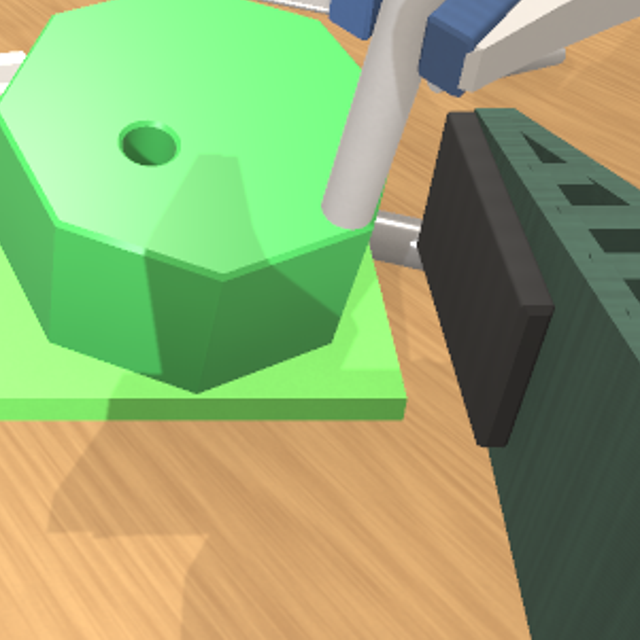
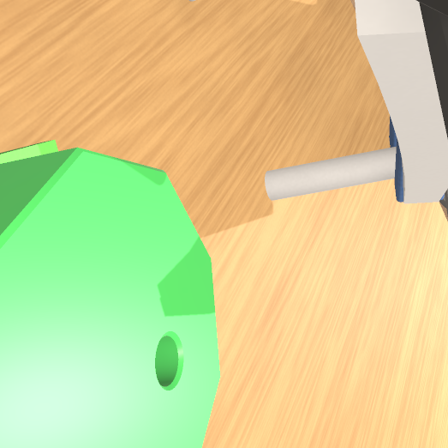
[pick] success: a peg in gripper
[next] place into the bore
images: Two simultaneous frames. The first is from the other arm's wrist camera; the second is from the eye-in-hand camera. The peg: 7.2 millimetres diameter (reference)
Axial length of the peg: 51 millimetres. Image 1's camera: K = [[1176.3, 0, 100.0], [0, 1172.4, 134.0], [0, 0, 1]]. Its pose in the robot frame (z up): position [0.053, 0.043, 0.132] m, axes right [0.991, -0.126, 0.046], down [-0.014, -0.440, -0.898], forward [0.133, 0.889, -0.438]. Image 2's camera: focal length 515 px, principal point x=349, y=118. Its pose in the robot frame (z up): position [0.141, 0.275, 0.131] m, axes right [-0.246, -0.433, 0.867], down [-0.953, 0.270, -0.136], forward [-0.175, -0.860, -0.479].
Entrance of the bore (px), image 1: x=149, y=143
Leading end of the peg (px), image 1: x=347, y=209
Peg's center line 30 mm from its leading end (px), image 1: x=399, y=51
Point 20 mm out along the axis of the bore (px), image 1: x=161, y=54
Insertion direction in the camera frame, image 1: [-0.06, 0.69, 0.72]
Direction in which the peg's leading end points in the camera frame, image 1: [-0.06, 0.69, 0.72]
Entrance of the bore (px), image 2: x=170, y=360
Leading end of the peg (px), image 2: x=270, y=185
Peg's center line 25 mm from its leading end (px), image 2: x=371, y=166
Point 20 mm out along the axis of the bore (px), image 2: x=266, y=346
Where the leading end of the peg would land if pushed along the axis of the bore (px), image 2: x=200, y=199
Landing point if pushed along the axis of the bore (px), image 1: x=321, y=287
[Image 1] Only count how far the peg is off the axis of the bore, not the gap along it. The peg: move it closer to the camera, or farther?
Farther
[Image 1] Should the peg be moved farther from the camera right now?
Yes
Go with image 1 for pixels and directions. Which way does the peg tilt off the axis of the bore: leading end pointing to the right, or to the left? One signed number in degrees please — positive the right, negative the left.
0
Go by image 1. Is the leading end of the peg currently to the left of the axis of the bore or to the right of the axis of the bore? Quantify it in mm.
Right, 31.2 mm
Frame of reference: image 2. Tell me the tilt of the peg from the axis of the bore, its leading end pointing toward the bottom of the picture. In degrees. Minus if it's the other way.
0
